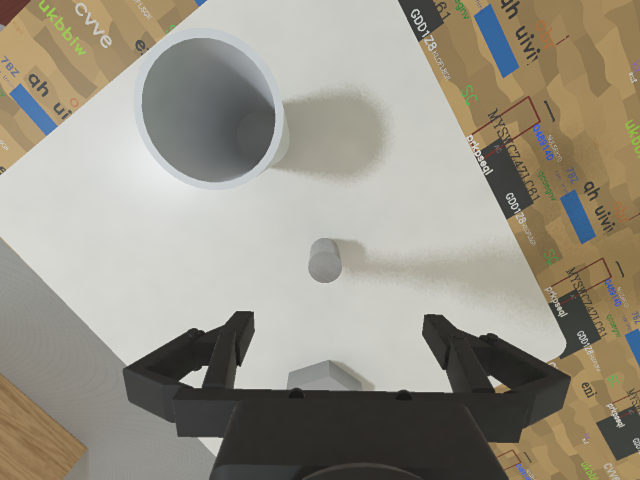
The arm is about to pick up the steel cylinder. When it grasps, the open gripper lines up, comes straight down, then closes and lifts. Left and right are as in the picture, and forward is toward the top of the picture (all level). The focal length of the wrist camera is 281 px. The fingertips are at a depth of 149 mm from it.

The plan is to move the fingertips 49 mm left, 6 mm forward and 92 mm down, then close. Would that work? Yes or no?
No

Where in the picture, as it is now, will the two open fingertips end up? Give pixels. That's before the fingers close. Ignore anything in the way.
(221, 255) and (326, 257)

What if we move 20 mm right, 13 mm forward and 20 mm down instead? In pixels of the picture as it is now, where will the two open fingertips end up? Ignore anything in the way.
(294, 282) and (446, 285)

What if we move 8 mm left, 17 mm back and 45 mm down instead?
(259, 308) and (387, 310)

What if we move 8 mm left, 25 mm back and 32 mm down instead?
(255, 328) and (390, 330)

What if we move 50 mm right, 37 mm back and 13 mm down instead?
(345, 364) and (492, 367)
